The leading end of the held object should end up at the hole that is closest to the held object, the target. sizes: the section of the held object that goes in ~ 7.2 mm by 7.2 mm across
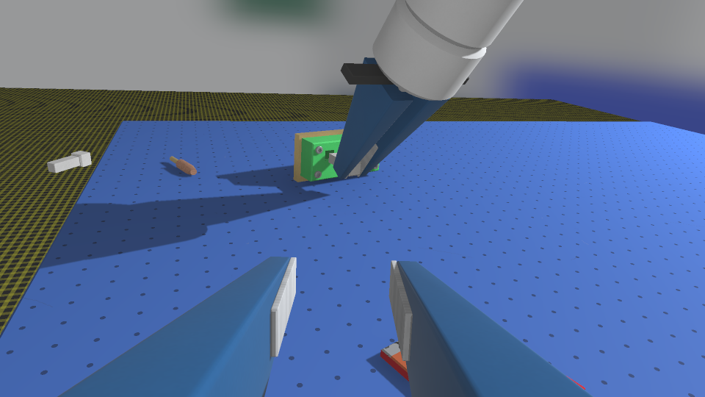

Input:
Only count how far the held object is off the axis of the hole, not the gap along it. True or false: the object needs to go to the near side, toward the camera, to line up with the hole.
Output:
True
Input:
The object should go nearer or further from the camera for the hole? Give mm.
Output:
Nearer, 2.0 mm.
